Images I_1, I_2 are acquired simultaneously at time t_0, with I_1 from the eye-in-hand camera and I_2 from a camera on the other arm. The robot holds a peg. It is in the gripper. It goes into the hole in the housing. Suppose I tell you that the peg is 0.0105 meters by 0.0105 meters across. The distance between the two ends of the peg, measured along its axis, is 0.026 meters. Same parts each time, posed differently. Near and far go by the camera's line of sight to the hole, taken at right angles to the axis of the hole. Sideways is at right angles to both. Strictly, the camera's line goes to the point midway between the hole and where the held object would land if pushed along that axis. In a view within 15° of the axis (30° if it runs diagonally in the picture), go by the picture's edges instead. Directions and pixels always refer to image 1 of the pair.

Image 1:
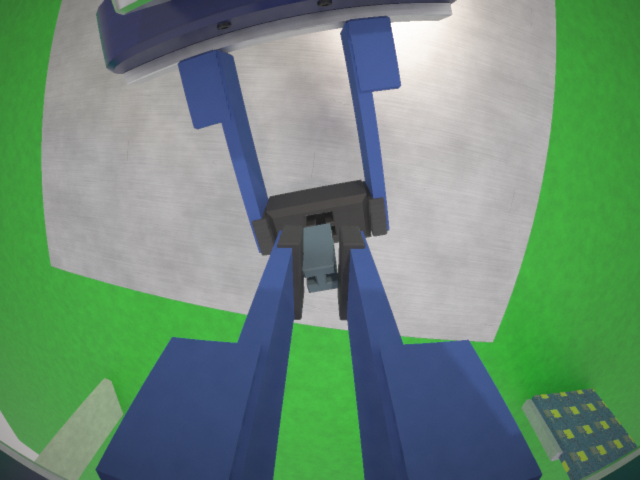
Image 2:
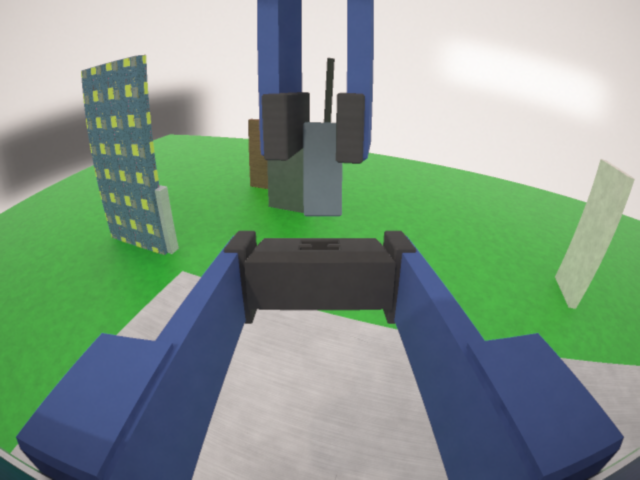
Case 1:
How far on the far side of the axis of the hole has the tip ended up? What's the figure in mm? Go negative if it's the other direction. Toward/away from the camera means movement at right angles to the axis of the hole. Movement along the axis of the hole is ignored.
-2

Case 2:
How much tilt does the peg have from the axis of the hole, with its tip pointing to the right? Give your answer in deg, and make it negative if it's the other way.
+0.2

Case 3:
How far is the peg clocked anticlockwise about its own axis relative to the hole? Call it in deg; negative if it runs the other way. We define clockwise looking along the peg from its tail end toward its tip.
+0.5

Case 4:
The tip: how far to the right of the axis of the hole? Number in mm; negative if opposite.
-1

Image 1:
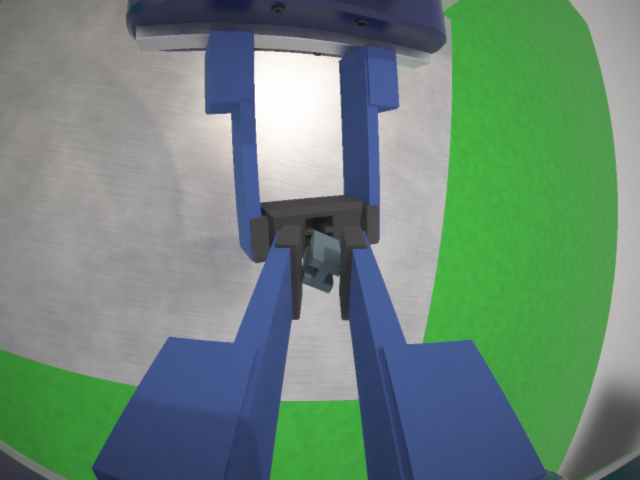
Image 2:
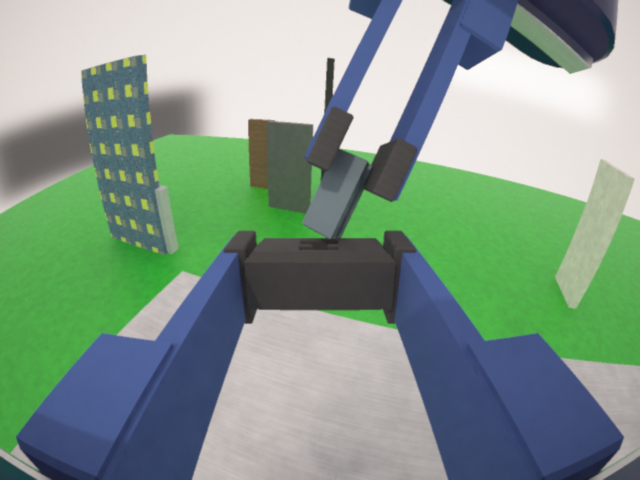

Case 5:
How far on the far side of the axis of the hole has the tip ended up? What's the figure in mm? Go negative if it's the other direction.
+3

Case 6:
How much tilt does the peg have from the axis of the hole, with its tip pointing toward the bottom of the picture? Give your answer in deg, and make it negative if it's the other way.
-16.3

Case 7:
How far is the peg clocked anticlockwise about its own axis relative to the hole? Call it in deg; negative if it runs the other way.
-23.8

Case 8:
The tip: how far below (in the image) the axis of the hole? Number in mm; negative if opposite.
+4

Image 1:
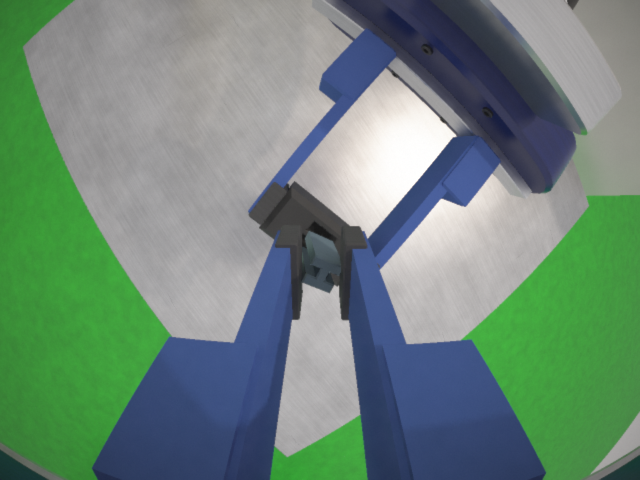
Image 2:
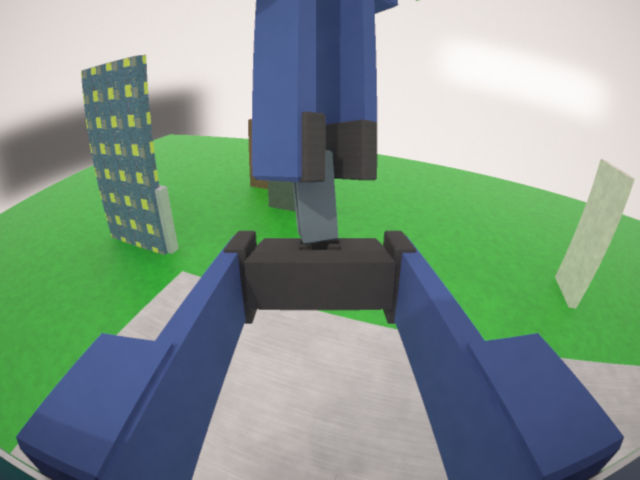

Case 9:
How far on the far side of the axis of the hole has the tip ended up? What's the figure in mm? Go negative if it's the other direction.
+2

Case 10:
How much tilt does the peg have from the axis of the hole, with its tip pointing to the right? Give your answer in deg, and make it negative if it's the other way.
-7.0

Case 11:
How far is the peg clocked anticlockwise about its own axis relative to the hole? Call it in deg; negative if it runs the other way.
+12.7

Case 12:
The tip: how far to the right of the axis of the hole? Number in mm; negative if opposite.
0
